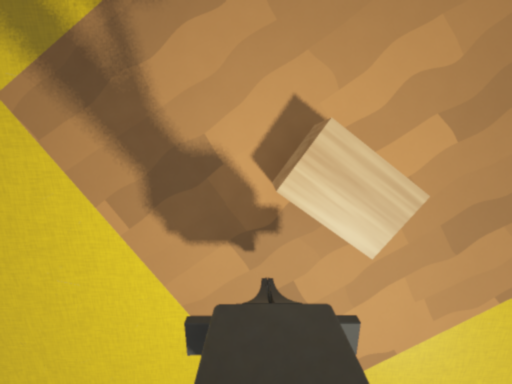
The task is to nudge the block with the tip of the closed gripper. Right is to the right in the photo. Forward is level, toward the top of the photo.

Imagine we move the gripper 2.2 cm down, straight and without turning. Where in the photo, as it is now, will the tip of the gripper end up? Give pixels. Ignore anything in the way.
(265, 266)

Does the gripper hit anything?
No.
